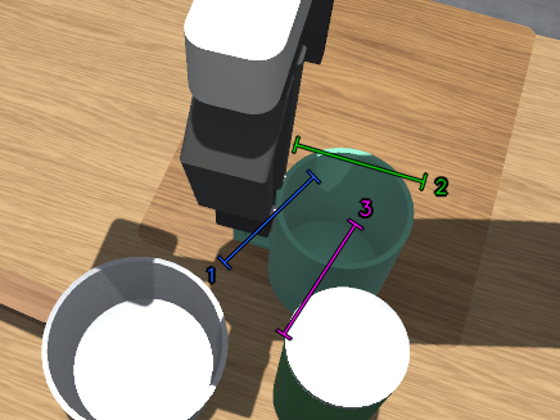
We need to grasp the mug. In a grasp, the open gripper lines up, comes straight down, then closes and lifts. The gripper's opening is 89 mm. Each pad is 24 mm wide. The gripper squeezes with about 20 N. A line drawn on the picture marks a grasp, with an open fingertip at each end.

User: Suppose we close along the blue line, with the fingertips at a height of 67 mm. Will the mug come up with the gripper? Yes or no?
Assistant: No
